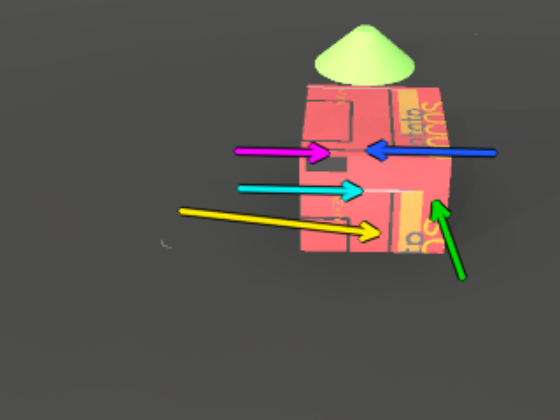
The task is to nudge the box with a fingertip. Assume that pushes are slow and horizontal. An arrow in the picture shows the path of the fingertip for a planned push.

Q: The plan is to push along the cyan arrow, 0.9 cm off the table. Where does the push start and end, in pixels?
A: From (240, 188) to (358, 191)

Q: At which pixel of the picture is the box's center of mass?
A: (372, 165)

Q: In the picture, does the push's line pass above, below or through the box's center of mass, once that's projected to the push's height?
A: Through it

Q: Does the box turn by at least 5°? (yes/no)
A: no
